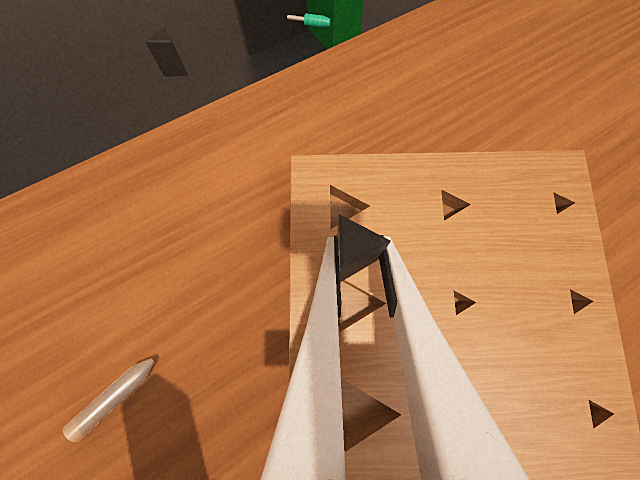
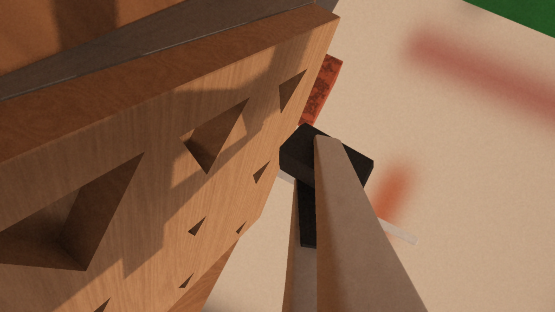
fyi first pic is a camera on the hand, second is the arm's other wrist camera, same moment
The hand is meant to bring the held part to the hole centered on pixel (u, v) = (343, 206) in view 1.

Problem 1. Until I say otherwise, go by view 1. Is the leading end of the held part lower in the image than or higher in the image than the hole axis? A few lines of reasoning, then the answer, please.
Leading end at [350, 260], hole at [343, 206]
Gap along the axis ≈ 20.5 mm
Pushed straight in, it lands at [347, 266]
Its miss has a component of 59.6 px down in the image
Scale that way ≈ 1.78 px/mm
Offset = 59.6 / 1.78 = 33.5 mm
Answer: lower
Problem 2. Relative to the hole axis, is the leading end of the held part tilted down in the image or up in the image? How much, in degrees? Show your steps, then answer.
Leading end at [350, 260]
30 mm back along its center line: [356, 242]
If it were straight, that would be at [356, 250]
The difference has a component of 7.4 px up in the image
At about 2.59 px/mm, that's 7.4 / 2.59 = 2.9 mm
Its back end leans asin(2.9 / 30) = 6° that way, so its leading end points down in the image
Answer: 6 deg down
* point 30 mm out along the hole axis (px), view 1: [347, 186]
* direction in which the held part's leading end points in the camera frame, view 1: [0.02, 0.29, 0.96]
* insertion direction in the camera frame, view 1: [0.02, 0.20, 0.98]
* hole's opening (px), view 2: [289, 89]
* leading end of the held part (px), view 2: [286, 145]
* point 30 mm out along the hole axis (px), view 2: [342, 122]
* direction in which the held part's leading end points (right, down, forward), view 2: [-0.84, -0.50, 0.19]
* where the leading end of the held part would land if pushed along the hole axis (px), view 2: [246, 118]
